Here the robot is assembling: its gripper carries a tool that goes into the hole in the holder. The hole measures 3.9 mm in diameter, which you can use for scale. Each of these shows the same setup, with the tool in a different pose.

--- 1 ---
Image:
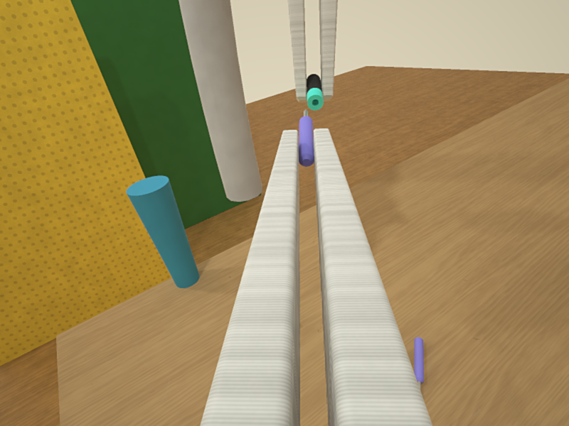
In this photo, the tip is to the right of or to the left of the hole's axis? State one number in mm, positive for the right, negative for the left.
-6
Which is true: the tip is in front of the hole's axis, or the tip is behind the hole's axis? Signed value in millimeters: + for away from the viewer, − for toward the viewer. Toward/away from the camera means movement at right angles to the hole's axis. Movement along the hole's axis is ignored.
-3
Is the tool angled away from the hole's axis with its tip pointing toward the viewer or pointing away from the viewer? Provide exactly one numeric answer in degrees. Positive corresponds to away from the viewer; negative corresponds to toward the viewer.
-1

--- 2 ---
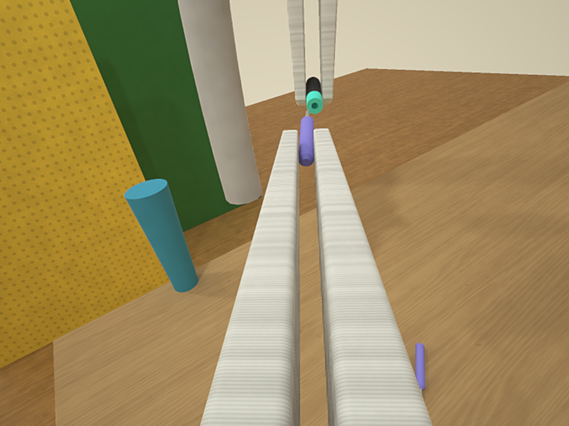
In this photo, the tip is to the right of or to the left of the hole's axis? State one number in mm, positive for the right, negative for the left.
-4
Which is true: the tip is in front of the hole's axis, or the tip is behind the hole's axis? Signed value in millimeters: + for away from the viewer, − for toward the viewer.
-3
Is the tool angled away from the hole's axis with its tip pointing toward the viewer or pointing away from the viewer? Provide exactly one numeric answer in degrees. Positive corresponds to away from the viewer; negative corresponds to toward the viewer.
-1
